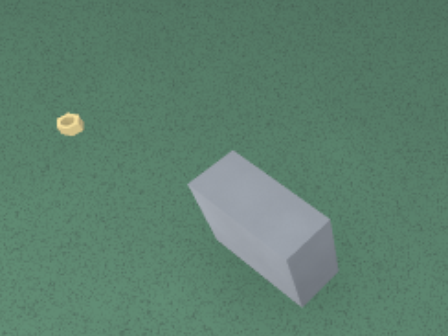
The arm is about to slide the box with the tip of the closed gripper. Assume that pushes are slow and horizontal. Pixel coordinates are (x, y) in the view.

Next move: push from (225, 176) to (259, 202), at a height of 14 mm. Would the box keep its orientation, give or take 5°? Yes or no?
No
